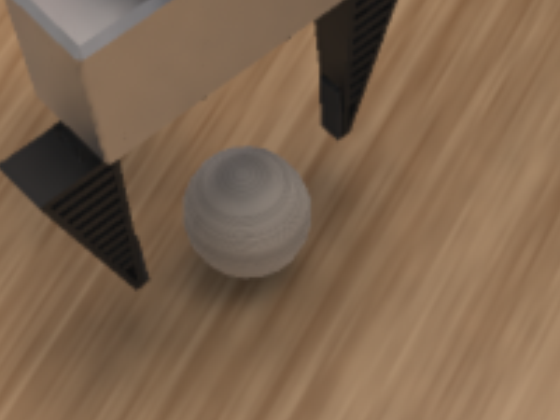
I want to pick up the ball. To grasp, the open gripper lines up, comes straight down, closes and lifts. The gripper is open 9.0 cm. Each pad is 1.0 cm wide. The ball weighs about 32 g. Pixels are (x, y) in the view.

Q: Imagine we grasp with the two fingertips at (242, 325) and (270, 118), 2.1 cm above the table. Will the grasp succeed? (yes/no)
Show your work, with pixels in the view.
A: Way in: clear.
The fingers overlap it by 2.6 cm from their tips.
Width at the pads: 4.6 cm
Once gripped, the pads press on it head-on.
Weight: about 32 g
Center of mass: (247, 212), 0.3 cm horizontally from the middle of where it's gripped
The pads can hold that.
Answer: yes
